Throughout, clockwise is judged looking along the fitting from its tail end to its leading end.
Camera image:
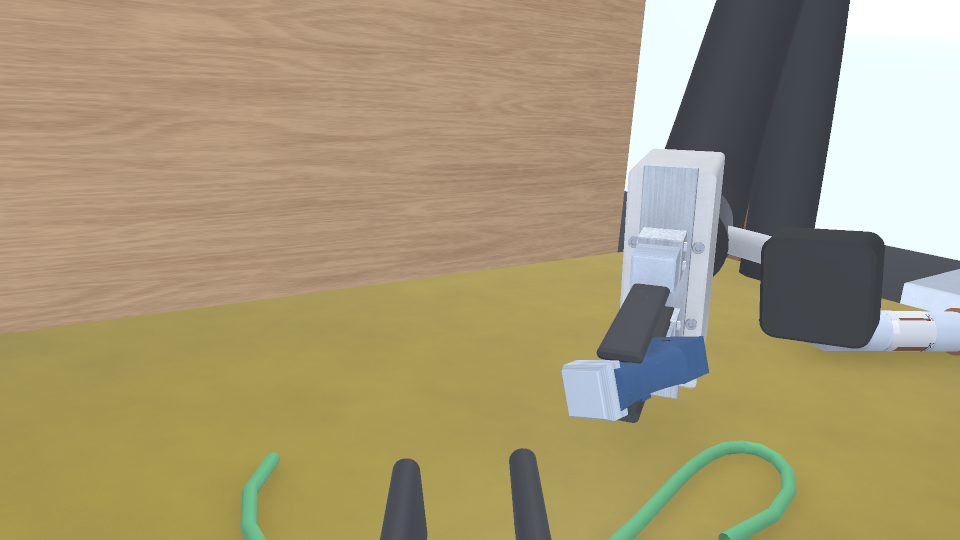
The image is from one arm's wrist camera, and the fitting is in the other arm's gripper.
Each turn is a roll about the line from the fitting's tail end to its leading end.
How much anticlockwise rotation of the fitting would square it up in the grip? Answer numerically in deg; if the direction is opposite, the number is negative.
+18
